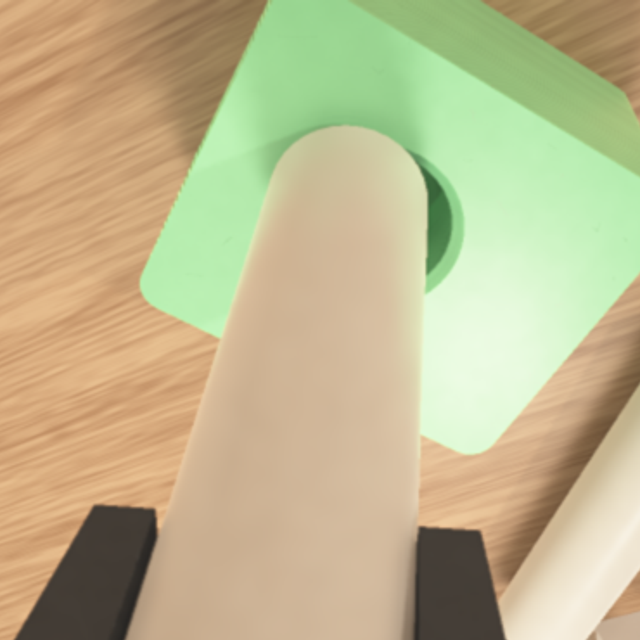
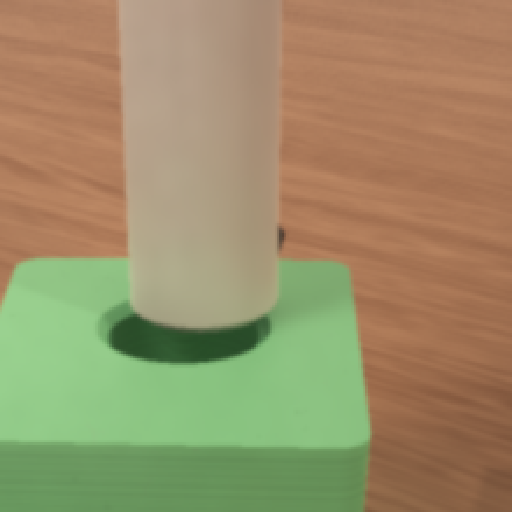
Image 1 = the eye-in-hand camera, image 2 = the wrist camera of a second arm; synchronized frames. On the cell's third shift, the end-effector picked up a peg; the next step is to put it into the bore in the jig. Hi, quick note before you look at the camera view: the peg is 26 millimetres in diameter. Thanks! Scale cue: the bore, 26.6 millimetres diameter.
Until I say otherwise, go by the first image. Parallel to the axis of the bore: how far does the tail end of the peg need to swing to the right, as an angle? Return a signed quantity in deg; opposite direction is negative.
1

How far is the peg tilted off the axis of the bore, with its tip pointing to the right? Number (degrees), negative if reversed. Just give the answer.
1

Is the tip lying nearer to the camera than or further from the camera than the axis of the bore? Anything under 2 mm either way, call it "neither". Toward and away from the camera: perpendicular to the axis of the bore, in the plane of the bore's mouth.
nearer

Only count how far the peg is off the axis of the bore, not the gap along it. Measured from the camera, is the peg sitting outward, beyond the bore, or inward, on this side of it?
Inward

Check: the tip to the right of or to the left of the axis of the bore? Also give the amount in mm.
left, 5 mm

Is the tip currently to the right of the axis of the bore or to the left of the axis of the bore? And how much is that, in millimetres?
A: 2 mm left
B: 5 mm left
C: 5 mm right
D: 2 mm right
B

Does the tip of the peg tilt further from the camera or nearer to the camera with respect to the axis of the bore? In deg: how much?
nearer, 1 deg
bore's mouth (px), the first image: (373, 230)
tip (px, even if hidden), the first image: (348, 198)
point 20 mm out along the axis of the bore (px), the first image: (369, 291)
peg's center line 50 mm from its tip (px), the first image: (318, 379)
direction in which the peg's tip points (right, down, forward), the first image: [0.07, -0.64, 0.77]
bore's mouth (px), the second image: (183, 326)
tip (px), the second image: (203, 305)
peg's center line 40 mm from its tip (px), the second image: (200, 76)
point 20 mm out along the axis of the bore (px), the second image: (184, 215)
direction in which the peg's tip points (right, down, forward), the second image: [0.06, 0.84, 0.54]
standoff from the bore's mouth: 1 mm
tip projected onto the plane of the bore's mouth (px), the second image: (203, 310)
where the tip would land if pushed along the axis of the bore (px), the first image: (348, 196)
